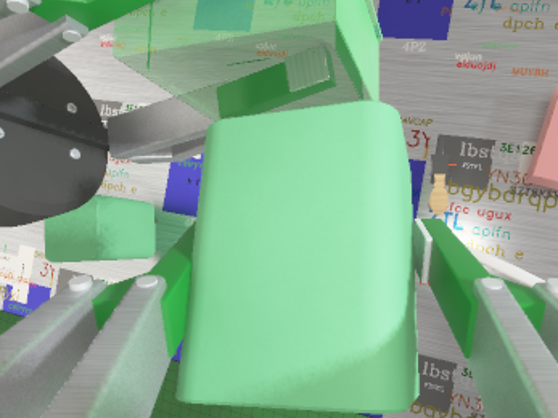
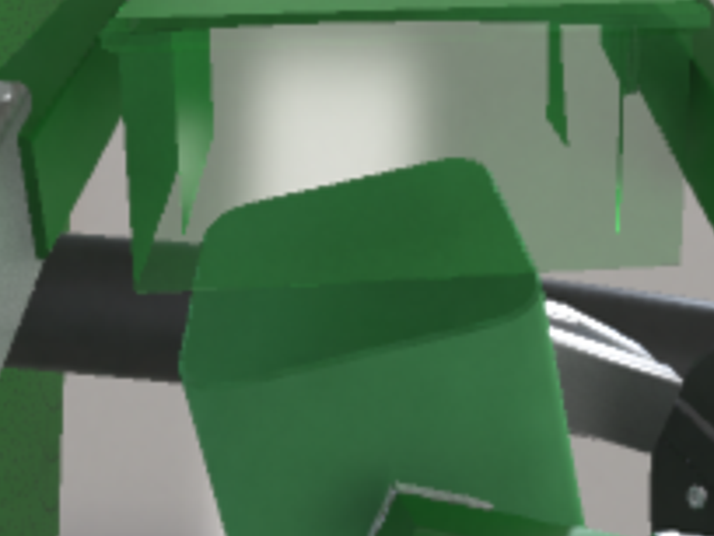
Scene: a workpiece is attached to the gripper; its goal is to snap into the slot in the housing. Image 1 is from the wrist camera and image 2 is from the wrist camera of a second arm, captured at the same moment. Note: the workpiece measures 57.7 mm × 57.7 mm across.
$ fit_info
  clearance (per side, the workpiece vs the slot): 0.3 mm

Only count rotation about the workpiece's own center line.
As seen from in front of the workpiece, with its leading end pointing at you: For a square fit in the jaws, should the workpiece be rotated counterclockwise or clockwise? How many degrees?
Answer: Counterclockwise, 16°
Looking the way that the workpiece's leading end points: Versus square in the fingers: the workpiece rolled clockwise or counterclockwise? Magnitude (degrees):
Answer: Counterclockwise, 16°
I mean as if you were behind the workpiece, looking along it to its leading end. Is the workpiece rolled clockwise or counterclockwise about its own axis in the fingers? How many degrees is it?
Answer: Counterclockwise, 16°
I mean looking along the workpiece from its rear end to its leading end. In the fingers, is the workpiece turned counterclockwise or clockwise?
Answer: Counterclockwise
